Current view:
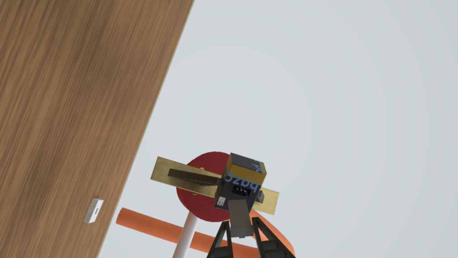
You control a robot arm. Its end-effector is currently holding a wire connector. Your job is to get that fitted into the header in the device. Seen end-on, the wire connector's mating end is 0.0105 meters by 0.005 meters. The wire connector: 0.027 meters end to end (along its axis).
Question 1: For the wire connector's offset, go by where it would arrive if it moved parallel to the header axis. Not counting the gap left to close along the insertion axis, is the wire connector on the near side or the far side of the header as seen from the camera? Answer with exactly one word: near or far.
far

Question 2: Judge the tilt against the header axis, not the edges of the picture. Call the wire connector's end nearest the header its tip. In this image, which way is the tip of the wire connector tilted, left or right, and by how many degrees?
Left, 2 degrees

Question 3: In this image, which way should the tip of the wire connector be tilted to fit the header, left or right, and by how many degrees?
Right, 2 degrees

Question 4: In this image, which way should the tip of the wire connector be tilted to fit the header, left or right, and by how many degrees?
Right, 2 degrees

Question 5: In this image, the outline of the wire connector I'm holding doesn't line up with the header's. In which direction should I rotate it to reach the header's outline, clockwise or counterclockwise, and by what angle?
Clockwise, 21°.

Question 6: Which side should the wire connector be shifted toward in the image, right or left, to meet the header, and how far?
Right, 4 mm

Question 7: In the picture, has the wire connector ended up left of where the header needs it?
Yes
